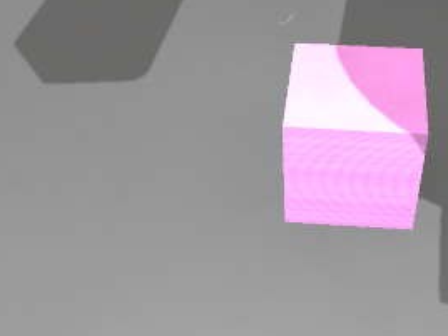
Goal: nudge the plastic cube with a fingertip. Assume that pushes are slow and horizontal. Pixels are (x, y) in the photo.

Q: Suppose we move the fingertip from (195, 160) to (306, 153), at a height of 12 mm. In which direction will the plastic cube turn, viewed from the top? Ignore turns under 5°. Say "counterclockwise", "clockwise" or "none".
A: none
